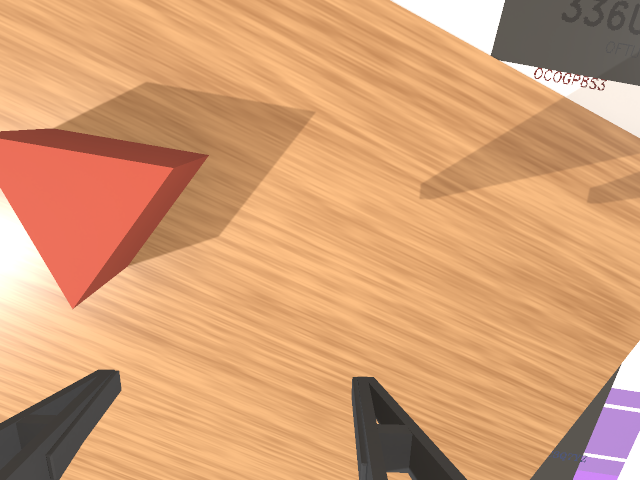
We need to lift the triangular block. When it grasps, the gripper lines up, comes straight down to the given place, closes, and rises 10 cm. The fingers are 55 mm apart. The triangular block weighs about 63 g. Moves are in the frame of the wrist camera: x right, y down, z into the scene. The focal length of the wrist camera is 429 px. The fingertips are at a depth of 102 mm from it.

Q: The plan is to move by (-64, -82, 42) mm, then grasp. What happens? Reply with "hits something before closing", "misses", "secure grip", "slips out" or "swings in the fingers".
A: misses

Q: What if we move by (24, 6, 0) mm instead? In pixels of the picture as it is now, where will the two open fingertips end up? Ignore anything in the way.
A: (223, 403) and (454, 409)

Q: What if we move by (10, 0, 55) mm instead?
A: (218, 331) and (368, 335)
